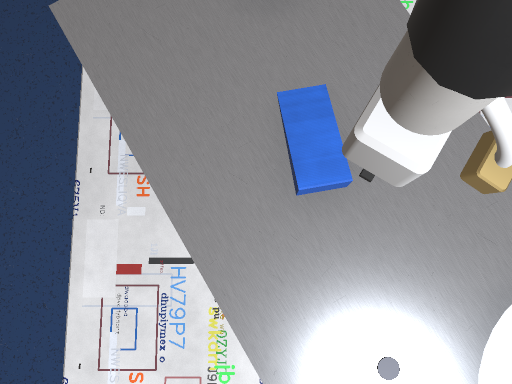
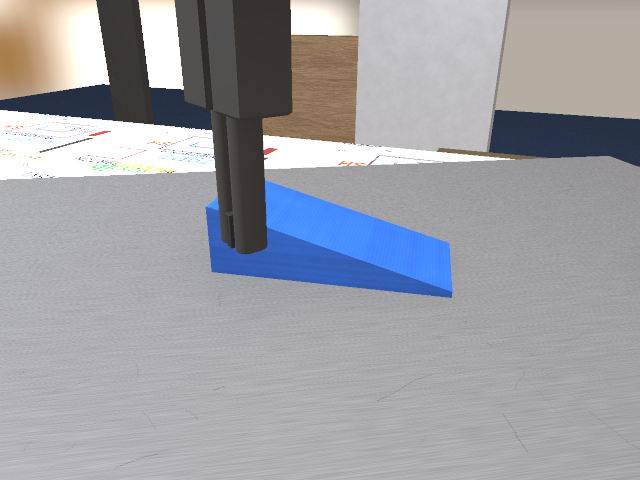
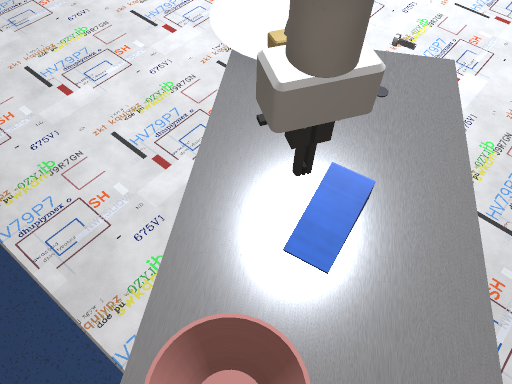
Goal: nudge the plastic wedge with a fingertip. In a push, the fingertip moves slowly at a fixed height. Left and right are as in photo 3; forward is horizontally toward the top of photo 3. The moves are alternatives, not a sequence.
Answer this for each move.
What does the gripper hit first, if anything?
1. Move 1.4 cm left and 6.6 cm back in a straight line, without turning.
Nothing
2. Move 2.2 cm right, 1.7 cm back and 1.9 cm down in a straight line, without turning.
The plastic wedge
